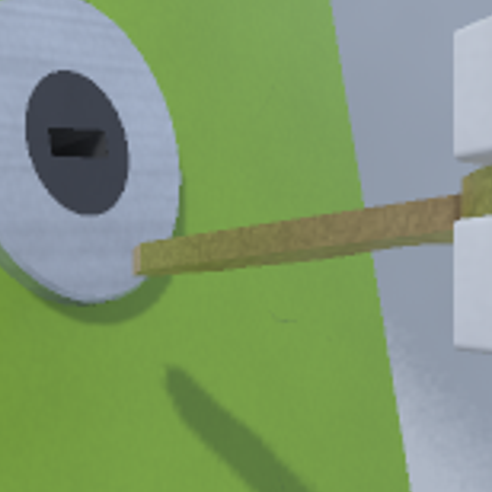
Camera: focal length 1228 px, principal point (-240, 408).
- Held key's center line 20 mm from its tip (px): (376, 231)

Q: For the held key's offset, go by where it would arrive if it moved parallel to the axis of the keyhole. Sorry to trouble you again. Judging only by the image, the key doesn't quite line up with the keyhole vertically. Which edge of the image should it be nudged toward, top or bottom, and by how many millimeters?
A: Top, 11.1 mm

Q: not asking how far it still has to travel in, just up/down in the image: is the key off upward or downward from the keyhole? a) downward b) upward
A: a

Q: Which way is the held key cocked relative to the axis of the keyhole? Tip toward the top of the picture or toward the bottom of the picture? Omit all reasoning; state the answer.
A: Up

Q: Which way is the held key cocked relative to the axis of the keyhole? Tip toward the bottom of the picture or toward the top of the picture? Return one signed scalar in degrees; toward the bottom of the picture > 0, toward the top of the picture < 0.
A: -5
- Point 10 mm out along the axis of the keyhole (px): (174, 105)
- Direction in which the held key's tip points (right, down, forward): [-0.52, 0.00, 0.86]
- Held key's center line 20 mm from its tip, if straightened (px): (381, 199)
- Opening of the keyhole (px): (78, 143)

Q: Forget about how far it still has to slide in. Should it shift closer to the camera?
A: No

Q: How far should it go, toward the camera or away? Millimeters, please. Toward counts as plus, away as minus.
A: -4.4 mm
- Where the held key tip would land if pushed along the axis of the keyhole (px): (83, 278)
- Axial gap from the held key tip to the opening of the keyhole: 6.1 mm
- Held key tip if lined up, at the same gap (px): (135, 121)
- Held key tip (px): (141, 263)

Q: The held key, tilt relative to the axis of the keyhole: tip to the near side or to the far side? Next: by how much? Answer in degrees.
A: Far side, 4 degrees

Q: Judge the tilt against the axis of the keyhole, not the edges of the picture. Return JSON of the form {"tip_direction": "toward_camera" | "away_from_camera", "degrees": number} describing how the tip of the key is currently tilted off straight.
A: {"tip_direction": "away_from_camera", "degrees": 4}
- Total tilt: 7 degrees
